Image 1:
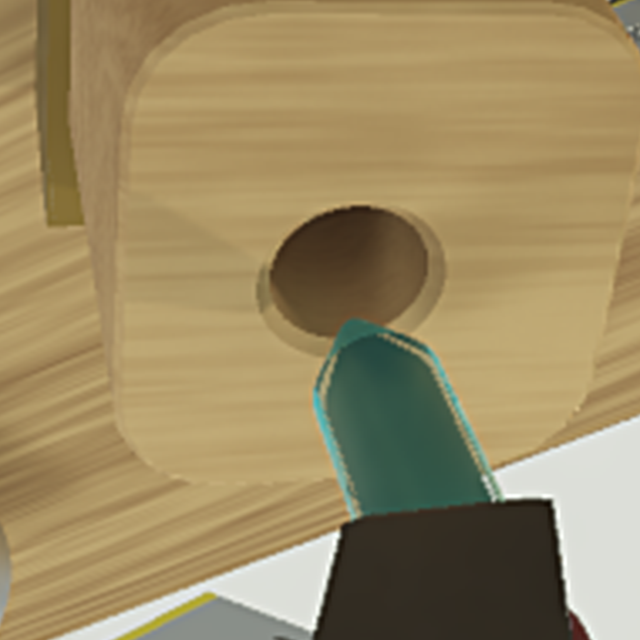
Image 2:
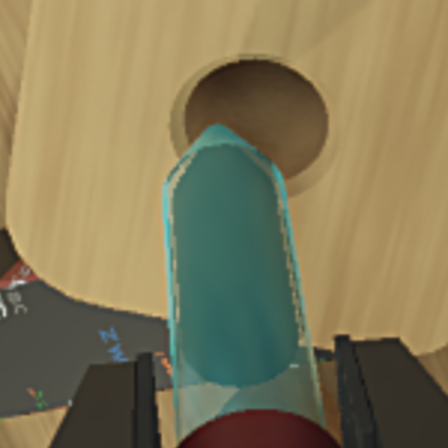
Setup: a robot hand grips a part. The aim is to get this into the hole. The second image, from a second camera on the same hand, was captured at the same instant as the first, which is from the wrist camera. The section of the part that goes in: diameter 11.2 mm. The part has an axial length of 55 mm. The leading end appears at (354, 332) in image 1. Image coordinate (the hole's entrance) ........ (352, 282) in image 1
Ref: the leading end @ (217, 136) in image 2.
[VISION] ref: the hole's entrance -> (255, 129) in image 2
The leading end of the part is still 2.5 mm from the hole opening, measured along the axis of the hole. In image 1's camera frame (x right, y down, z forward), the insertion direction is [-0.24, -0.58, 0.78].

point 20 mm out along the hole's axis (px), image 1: (401, 429)
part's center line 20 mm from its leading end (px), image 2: (231, 261)
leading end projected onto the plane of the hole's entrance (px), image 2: (219, 123)
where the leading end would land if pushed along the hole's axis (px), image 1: (349, 315)
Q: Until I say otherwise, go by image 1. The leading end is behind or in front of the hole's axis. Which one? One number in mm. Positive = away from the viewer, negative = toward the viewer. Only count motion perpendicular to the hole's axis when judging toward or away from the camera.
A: +3.4
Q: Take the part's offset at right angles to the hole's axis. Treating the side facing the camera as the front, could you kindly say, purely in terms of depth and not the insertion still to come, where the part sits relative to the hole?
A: Behind it
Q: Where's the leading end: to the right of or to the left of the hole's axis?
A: left
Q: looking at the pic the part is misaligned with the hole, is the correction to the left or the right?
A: to the right
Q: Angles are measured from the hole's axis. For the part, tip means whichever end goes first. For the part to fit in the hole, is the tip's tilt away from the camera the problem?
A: Yes
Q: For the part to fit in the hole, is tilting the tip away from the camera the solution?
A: No
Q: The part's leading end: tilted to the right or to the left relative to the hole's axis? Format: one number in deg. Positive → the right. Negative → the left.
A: -2
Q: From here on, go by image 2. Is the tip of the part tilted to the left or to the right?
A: The tip is tilted to the left.
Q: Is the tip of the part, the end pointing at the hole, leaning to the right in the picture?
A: No
